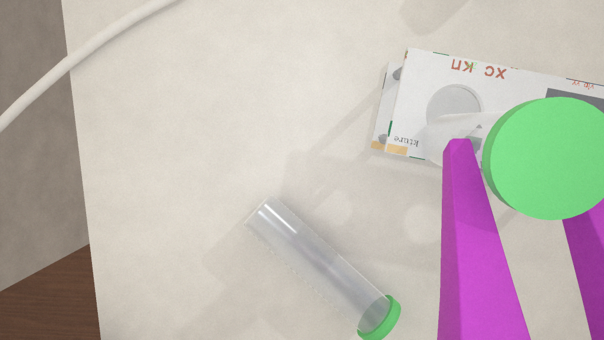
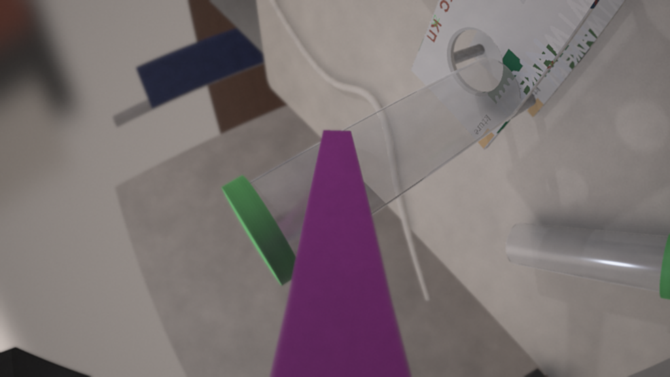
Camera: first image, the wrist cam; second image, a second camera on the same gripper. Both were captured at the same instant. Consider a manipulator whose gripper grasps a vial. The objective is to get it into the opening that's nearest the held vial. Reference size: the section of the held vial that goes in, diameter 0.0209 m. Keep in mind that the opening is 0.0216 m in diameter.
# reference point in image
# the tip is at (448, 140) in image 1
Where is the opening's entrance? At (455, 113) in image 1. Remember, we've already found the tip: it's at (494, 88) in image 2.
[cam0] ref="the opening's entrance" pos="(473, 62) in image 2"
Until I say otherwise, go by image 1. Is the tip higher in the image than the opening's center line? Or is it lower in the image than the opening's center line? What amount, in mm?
10.8 mm lower
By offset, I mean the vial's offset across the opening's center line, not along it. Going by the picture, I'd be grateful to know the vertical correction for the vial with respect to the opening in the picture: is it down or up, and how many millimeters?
Up, 10.8 mm
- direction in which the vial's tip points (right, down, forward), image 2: [0.81, -0.50, 0.30]
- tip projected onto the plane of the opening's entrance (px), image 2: (496, 87)
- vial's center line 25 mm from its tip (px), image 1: (466, 143)
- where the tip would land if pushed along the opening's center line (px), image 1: (447, 140)
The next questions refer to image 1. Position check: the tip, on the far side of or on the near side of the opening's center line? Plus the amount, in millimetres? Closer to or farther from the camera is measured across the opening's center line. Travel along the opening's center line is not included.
2.8 mm to the near side
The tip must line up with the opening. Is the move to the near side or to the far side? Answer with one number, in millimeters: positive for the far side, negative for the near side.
2.8
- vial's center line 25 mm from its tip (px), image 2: (443, 119)
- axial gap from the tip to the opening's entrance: 1.2 mm
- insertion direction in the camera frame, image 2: [0.82, -0.44, 0.36]
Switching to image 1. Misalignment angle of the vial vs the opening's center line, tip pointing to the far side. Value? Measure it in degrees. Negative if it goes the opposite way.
5
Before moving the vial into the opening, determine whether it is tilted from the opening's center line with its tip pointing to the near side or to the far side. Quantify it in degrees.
5° to the far side
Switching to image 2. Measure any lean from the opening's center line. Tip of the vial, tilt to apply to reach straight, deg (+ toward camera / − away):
-3°
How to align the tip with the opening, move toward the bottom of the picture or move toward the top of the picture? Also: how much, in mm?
10.2 mm up
